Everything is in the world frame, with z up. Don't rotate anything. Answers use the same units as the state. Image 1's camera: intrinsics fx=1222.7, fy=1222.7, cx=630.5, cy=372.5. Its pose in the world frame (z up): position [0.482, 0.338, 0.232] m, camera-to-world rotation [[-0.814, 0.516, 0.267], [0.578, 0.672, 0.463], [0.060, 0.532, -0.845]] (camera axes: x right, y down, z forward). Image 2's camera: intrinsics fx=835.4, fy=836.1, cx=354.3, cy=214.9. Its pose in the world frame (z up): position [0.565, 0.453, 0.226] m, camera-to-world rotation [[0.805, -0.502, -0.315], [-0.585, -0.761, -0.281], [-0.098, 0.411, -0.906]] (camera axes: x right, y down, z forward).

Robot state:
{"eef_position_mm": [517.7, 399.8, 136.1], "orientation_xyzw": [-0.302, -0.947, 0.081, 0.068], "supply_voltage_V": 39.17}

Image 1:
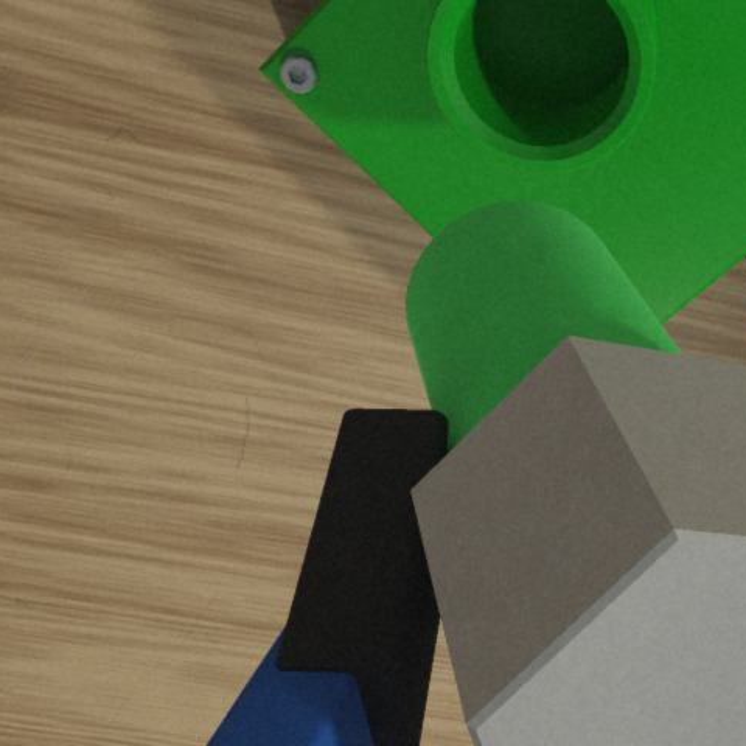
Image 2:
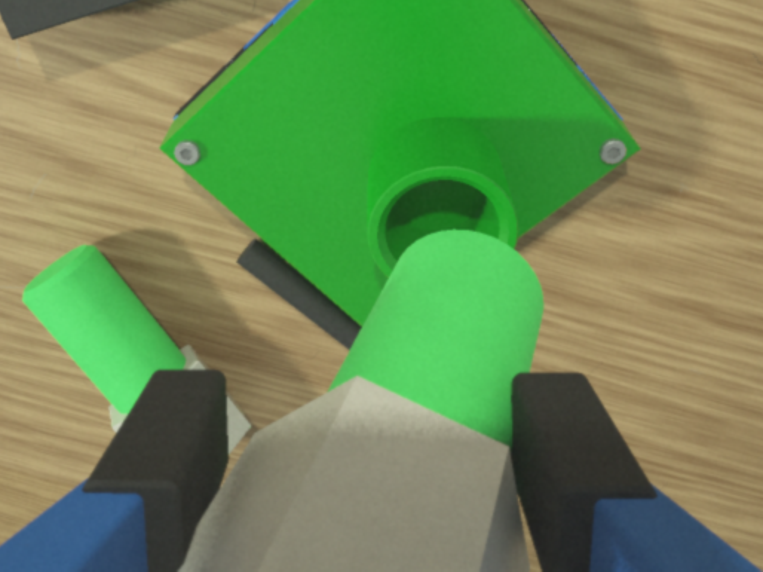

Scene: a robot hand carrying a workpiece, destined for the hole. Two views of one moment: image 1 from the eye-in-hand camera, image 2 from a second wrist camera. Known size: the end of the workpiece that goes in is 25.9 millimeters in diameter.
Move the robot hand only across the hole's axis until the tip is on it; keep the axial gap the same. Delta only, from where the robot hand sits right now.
[-10.1, -13.8, -1.5]
